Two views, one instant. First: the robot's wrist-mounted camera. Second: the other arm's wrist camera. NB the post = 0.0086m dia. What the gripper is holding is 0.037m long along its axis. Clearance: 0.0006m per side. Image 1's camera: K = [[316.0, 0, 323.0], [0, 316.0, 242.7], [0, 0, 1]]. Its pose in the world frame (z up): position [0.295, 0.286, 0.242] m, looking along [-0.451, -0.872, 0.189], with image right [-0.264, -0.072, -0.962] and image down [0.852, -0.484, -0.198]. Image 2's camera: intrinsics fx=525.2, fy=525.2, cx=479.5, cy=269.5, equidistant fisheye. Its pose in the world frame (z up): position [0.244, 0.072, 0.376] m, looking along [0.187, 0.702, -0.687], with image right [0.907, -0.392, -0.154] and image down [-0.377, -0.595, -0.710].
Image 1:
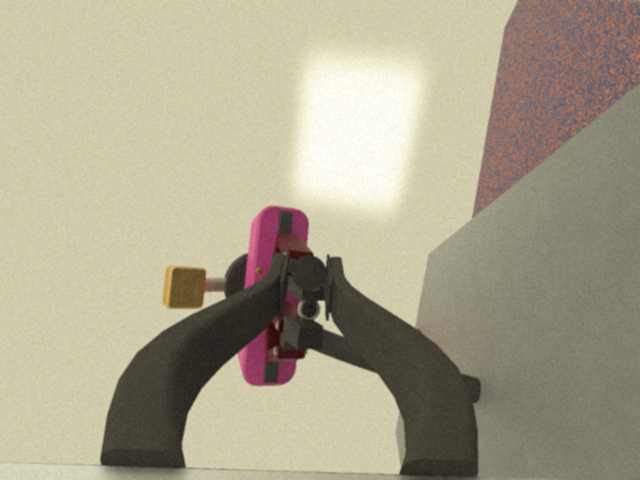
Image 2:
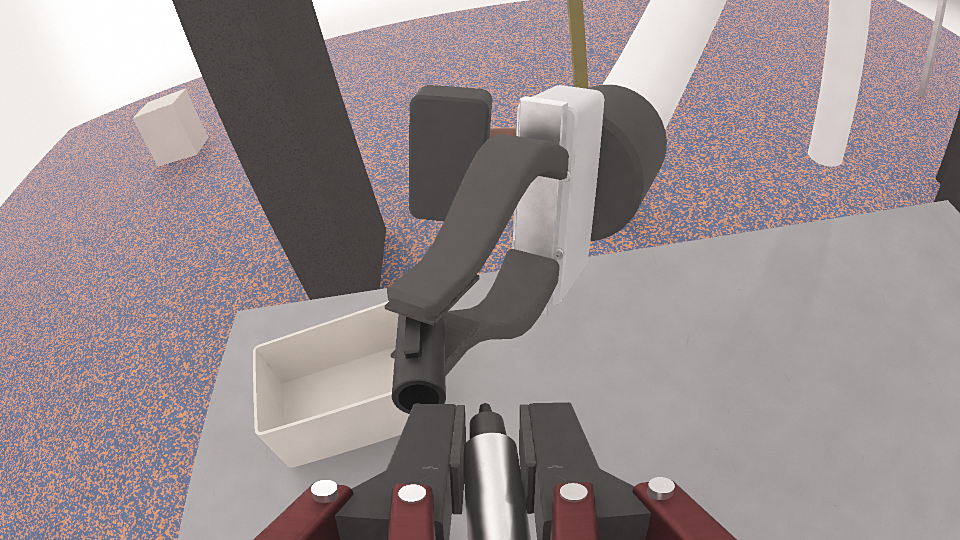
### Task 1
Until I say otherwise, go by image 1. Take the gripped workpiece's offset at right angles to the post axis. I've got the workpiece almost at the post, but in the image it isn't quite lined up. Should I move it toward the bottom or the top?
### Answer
bottom

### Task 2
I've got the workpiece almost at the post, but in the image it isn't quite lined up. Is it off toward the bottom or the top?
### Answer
top

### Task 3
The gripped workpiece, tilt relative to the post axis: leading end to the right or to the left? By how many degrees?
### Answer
2.1° right

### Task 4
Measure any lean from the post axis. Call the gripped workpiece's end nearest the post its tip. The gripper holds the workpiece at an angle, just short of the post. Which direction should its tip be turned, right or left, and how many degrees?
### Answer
Left, 2.1 degrees

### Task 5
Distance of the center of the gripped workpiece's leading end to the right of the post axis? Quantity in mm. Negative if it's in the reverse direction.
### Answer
1
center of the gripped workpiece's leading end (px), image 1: (311, 277)
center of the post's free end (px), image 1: (309, 310)
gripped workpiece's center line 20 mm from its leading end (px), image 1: (310, 275)
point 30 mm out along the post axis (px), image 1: (310, 314)
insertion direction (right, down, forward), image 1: [-0.06, 0.16, 0.99]
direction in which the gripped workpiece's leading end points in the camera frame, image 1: [-0.02, 0.16, 0.99]
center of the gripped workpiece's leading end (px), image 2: (418, 398)
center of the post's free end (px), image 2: (484, 406)
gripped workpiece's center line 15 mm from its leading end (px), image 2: (419, 356)
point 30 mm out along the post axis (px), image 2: (476, 329)
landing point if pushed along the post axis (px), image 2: (418, 408)
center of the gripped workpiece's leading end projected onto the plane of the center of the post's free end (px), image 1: (310, 278)

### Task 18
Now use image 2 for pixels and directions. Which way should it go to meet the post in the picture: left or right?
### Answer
Right

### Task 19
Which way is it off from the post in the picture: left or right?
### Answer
Left
